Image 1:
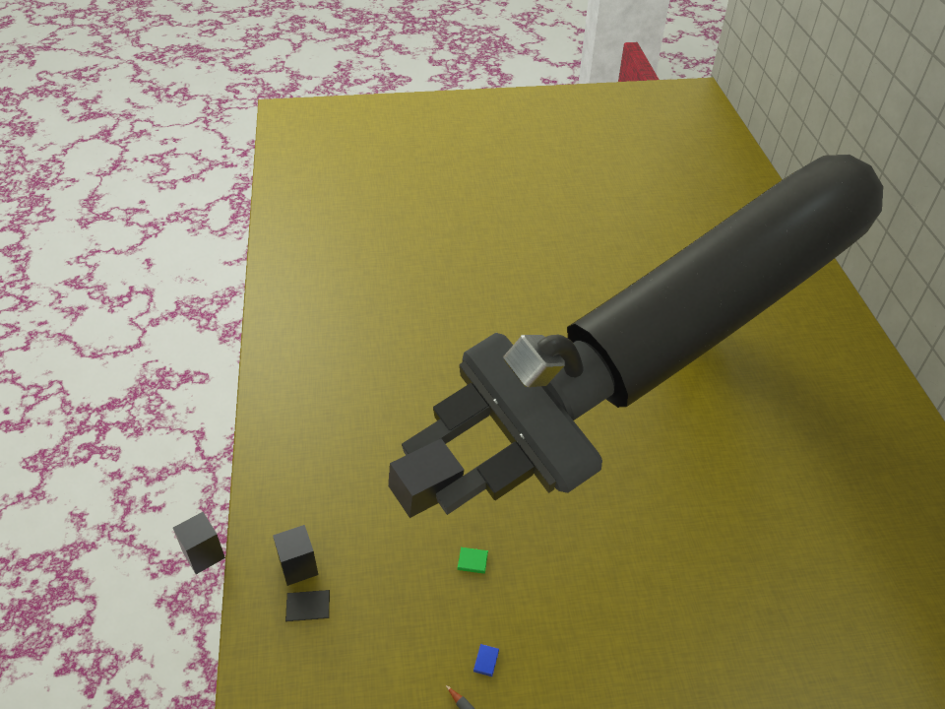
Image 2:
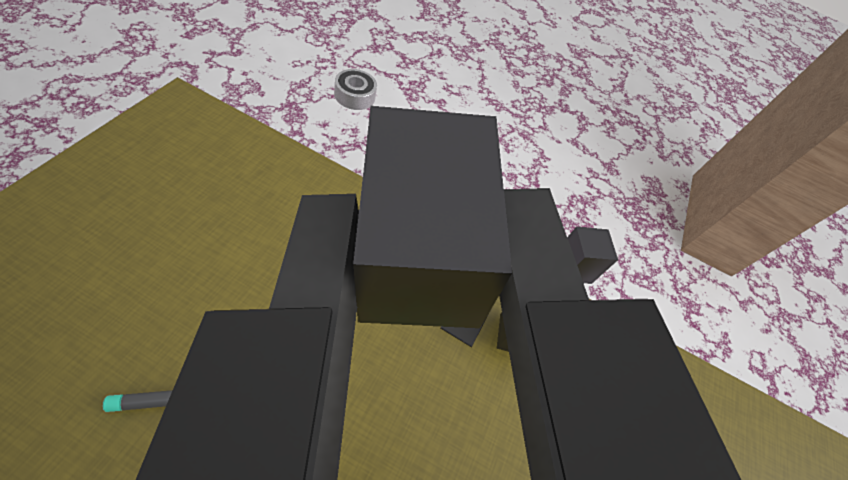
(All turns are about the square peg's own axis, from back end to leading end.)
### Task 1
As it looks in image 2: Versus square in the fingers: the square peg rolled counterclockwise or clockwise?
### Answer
Clockwise

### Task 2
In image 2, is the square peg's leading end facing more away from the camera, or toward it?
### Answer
Away
